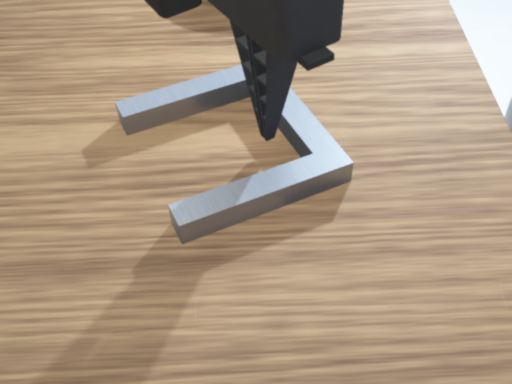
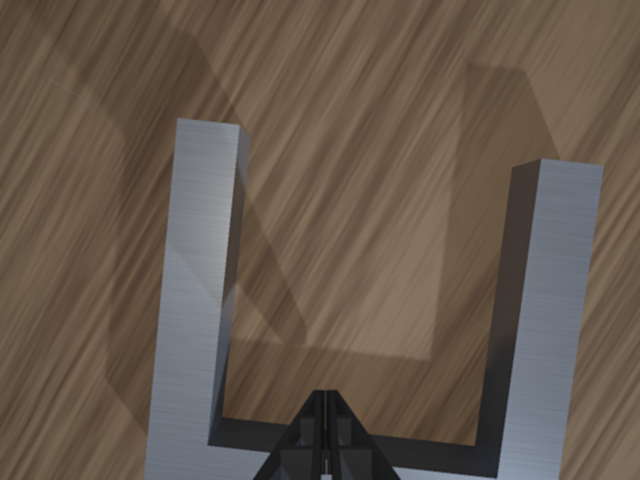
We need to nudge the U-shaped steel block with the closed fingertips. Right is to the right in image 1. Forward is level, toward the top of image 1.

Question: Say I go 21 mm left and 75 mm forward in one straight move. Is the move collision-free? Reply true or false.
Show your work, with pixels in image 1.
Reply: Path of the gripper's tip: (267, 136) to (243, 82)
Height above the table: 12 mm to 12 mm
After 63 mm, a finger hits the U-shaped steel block at (248, 78).
Answer: false
